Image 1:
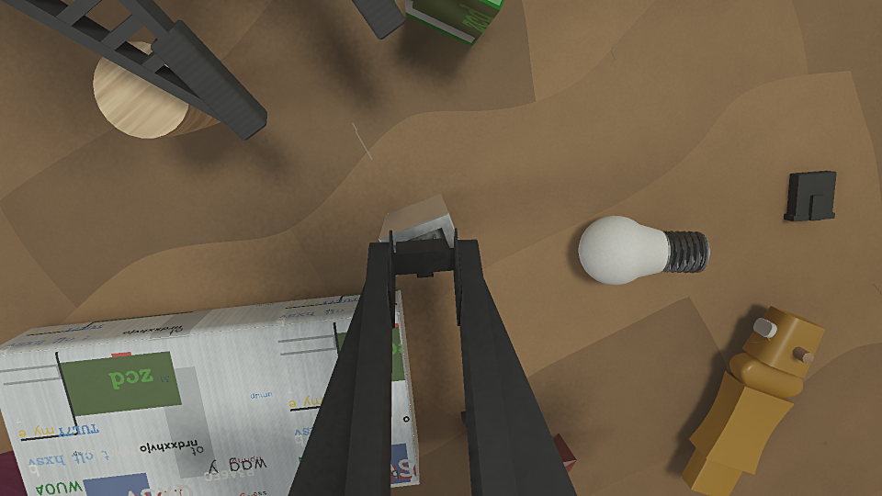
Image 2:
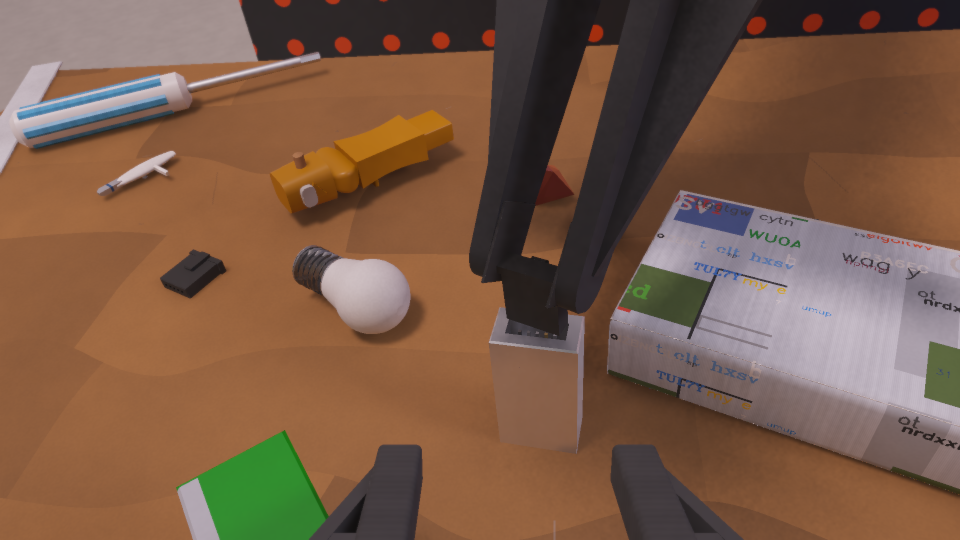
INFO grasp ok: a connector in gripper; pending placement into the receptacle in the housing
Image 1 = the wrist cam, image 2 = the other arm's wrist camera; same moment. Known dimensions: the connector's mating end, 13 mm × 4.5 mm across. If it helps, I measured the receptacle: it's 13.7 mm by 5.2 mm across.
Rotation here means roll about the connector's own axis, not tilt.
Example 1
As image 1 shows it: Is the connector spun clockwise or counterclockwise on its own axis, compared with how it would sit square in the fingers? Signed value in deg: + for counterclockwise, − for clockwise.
2

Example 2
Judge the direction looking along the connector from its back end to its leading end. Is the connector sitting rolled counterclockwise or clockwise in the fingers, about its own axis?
counterclockwise
